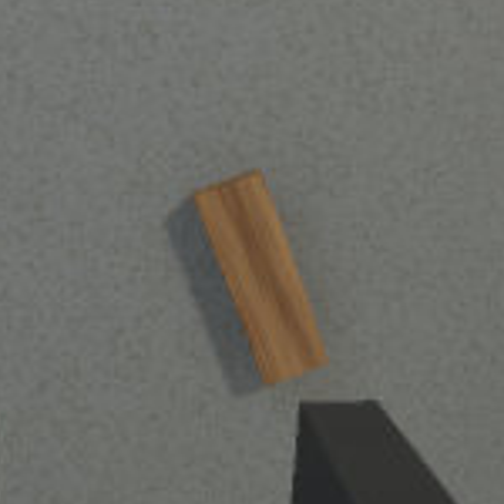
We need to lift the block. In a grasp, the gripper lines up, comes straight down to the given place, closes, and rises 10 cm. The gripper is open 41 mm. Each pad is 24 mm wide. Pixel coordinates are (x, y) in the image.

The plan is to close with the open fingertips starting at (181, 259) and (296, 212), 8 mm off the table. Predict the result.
It's held firmly, and lifts cleanly.
